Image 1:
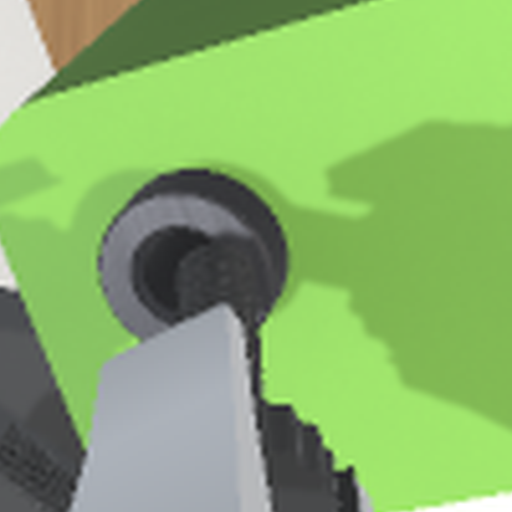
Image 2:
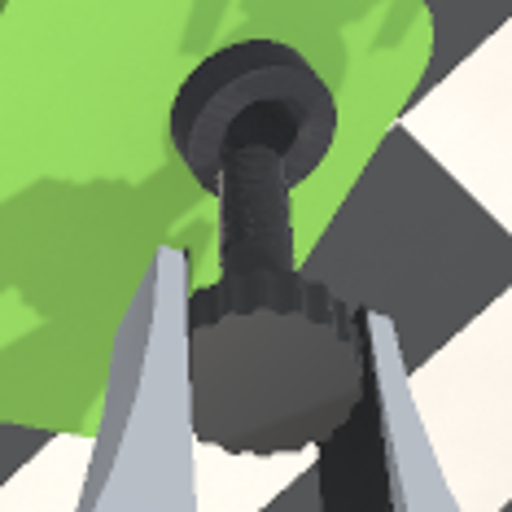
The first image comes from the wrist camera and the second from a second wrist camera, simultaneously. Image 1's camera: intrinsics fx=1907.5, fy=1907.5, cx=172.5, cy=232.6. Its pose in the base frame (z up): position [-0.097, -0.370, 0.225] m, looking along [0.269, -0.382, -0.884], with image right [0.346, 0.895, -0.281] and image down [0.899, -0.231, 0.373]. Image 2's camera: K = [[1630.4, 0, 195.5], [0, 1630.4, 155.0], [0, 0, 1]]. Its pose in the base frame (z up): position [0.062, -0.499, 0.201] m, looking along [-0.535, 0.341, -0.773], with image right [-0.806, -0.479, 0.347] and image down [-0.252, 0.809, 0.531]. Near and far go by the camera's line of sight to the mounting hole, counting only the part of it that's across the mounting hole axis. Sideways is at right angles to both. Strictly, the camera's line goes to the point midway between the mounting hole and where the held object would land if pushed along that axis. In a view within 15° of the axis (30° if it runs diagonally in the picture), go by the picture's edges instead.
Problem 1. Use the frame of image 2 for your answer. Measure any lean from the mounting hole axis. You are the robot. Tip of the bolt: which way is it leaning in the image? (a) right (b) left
a
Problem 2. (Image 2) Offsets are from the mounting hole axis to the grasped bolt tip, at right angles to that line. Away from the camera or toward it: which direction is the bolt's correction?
Toward the camera.
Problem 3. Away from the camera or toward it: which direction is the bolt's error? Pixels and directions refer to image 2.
Away from the camera.
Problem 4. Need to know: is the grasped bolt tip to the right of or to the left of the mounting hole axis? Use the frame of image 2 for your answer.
left
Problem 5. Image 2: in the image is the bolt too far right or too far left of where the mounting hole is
too far left
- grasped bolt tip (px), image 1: (215, 274)
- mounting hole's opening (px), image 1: (184, 277)
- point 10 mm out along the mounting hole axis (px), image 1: (154, 319)
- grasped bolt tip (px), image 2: (252, 172)
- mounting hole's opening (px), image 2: (265, 138)
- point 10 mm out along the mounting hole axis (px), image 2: (300, 186)
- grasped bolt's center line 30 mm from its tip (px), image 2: (261, 351)
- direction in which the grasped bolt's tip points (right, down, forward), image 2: [0.00, -0.57, 0.82]
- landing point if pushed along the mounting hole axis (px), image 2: (248, 165)
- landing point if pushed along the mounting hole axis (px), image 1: (219, 269)
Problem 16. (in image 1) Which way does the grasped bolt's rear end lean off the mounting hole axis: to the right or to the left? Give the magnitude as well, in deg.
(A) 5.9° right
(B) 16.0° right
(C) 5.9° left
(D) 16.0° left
B
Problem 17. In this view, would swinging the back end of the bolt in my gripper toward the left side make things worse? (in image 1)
No
